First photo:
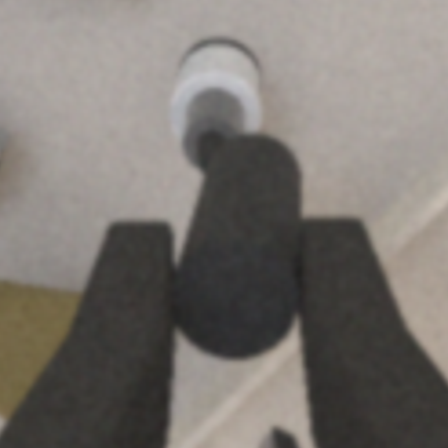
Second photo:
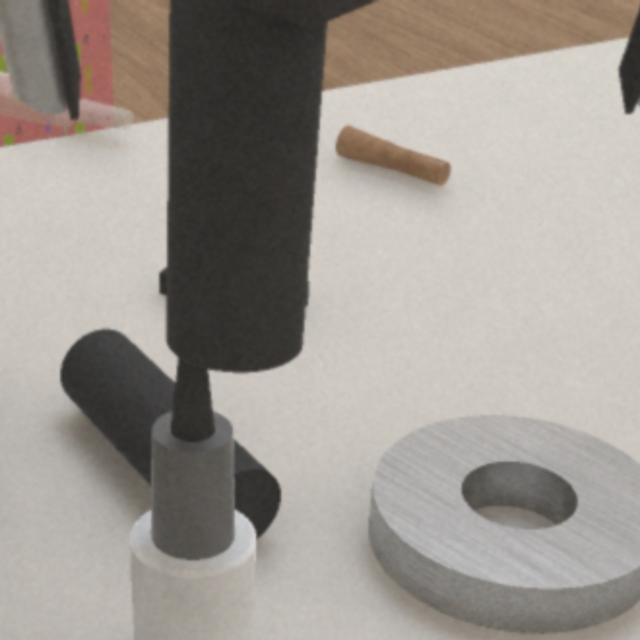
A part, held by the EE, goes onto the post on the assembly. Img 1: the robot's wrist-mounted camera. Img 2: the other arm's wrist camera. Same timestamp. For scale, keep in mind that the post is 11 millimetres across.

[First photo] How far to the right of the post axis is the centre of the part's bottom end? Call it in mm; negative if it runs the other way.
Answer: 7.2

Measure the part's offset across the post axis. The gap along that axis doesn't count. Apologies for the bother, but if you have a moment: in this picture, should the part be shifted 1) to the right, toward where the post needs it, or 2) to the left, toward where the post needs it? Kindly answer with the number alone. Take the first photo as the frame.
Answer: 2

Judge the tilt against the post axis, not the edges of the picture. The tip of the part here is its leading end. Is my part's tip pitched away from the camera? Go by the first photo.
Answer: Yes.

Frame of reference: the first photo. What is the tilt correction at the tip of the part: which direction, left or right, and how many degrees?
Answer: Left, 3°

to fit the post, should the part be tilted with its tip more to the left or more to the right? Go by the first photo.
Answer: left
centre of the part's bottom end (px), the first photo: [253, 179]
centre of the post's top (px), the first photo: [209, 167]
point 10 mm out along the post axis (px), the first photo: [206, 189]
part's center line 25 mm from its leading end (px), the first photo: [245, 230]
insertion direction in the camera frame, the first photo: [0.00, -0.37, 0.93]
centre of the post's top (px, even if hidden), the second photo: [192, 352]
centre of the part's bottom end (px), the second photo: [234, 343]
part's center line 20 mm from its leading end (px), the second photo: [242, 163]
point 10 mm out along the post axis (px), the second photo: [192, 273]
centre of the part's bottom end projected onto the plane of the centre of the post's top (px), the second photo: [233, 376]
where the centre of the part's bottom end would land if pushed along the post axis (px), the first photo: [253, 170]

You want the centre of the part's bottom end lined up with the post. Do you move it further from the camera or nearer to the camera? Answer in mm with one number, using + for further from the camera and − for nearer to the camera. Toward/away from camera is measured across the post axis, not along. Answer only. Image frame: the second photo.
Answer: 5.3

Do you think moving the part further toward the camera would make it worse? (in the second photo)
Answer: Yes
